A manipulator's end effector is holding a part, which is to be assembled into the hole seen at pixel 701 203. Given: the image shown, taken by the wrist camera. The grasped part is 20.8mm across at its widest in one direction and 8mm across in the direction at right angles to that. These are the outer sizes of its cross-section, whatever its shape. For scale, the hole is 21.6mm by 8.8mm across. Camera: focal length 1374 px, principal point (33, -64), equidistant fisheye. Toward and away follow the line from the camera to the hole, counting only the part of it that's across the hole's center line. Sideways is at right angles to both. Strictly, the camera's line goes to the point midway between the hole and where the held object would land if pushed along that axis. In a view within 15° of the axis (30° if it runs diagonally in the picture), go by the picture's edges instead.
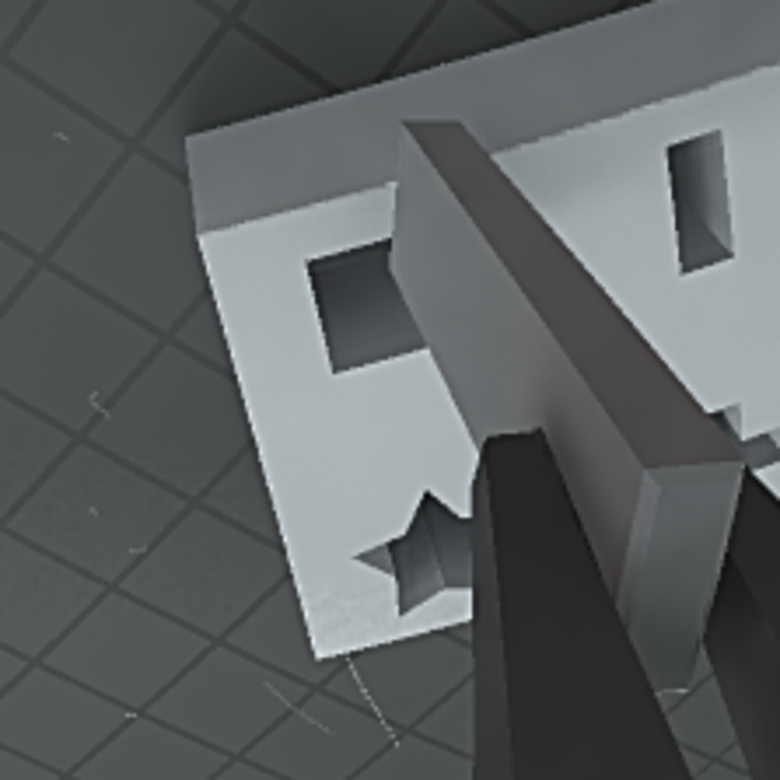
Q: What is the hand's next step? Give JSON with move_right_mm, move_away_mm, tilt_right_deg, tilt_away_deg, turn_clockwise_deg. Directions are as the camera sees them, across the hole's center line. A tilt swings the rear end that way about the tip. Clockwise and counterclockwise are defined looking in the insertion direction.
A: {"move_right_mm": 30.8, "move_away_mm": 29.8, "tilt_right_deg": -4, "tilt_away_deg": 6, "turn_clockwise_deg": -17}
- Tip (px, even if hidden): (422, 193)
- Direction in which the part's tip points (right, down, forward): [0.07, -0.13, 0.99]
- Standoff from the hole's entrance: 1.3 mm
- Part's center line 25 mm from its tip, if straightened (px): (465, 281)
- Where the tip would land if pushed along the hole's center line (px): (420, 189)
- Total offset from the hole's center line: 42.9 mm
